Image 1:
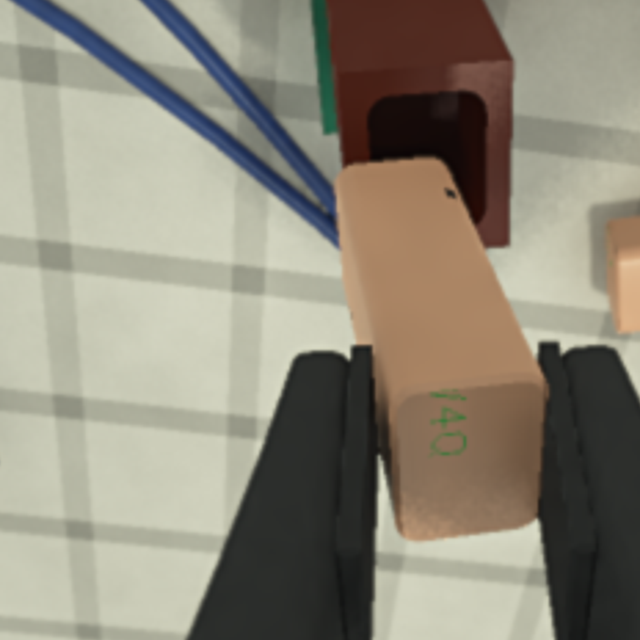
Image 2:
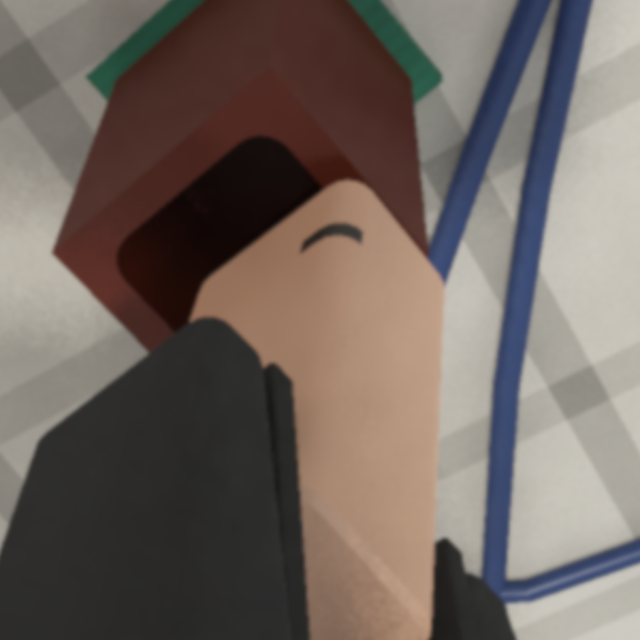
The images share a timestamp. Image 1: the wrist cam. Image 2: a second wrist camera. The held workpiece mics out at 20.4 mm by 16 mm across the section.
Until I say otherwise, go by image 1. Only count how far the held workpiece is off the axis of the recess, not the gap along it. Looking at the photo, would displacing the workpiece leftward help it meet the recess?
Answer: No
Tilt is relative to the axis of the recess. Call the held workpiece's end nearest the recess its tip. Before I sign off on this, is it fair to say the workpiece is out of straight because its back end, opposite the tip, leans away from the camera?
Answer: No
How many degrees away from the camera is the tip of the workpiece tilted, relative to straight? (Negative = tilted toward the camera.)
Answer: 2°
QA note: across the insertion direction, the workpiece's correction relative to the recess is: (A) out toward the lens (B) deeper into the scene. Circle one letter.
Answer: A
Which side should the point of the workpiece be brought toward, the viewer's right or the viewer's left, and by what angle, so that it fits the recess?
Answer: The viewer's right, 3°
